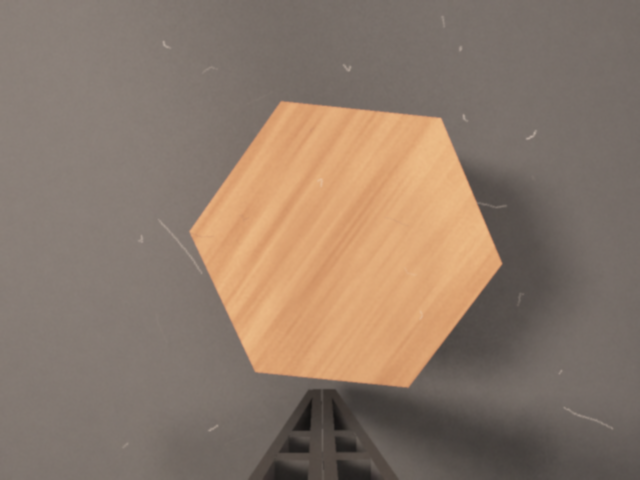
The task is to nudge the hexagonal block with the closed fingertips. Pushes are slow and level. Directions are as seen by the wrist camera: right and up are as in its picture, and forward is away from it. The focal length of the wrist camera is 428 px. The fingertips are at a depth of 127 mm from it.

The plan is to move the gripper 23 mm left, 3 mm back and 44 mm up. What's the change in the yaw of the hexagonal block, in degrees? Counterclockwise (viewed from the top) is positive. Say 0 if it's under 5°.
-36

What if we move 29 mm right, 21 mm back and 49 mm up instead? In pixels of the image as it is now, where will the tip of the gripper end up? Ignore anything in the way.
(442, 234)

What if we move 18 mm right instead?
(384, 402)
